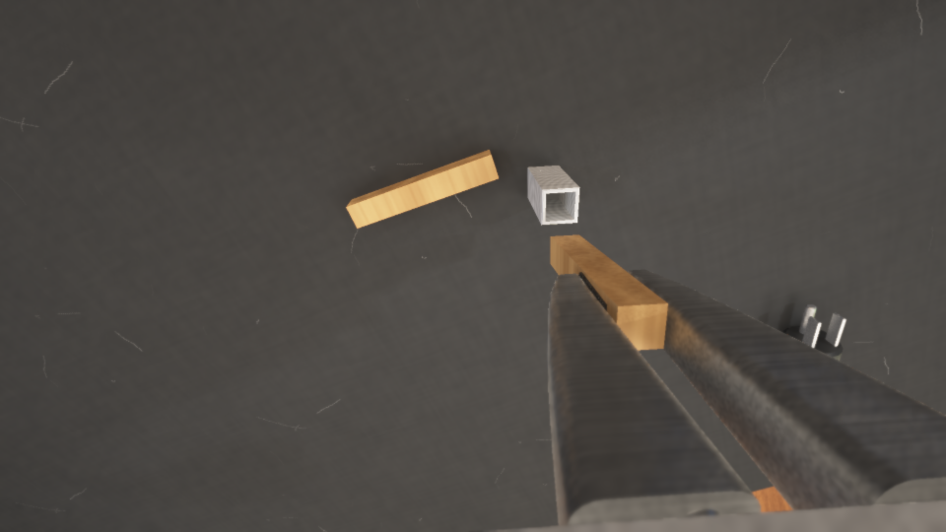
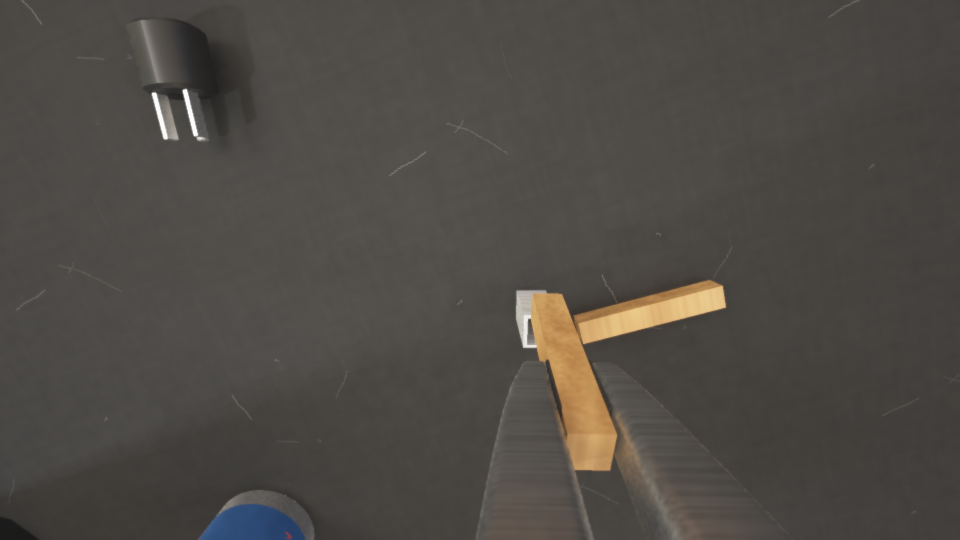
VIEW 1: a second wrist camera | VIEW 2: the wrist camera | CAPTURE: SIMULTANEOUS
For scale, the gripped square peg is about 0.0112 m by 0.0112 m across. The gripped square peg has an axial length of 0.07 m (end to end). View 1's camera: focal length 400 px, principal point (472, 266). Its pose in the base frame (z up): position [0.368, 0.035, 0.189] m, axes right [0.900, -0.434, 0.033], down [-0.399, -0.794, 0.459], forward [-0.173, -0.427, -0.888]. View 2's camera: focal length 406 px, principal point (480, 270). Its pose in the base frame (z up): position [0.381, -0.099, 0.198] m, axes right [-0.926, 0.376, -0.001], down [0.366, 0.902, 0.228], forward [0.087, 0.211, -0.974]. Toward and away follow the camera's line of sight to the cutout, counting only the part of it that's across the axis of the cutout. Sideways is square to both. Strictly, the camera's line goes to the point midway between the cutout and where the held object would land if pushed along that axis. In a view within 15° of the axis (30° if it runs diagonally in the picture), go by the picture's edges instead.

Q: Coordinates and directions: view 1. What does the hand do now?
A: Tilt the gripped square peg's tail end 6 deg left and 9 deg to the far side, pivoting on its tip. Shift the gripped square peg 7.3 mm right and 12.4 mm to the near side. Then push it straight in.
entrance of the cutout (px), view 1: (560, 206)
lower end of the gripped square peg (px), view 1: (564, 249)
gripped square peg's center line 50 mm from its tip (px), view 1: (609, 295)
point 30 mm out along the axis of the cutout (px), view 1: (580, 236)
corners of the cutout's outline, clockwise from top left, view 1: (546, 193), (576, 191), (574, 219), (545, 221)
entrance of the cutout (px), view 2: (541, 331)
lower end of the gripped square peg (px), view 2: (546, 306)
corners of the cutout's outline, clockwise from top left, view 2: (527, 318), (556, 318), (554, 344), (526, 344)
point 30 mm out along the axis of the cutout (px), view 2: (553, 364)
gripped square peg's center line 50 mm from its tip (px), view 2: (571, 393)
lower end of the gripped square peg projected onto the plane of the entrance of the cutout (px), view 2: (542, 299)
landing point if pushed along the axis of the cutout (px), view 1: (559, 239)
